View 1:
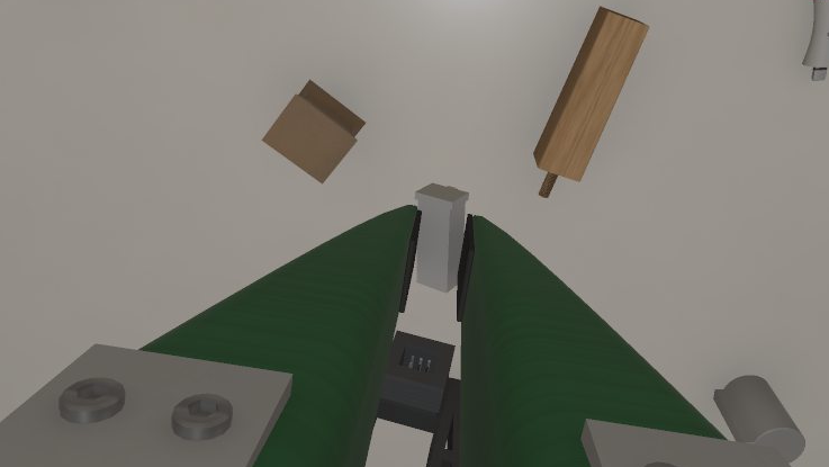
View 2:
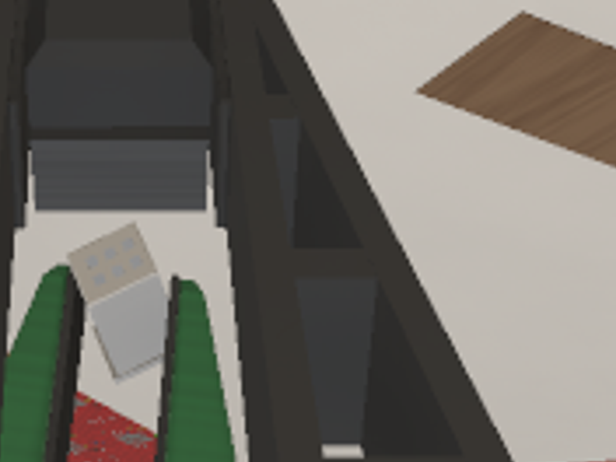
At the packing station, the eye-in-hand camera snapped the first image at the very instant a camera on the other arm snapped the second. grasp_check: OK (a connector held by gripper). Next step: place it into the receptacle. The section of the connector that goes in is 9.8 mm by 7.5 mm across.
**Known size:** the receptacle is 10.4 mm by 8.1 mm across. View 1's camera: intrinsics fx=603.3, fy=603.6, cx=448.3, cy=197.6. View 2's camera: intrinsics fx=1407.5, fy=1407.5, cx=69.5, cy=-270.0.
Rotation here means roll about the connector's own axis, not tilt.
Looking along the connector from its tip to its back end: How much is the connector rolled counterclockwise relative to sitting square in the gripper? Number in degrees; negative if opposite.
30.3
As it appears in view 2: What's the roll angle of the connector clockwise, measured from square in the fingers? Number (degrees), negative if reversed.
-30.3
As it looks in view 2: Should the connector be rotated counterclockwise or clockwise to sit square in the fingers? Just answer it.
Clockwise
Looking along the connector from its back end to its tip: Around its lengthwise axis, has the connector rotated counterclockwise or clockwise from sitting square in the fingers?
Clockwise
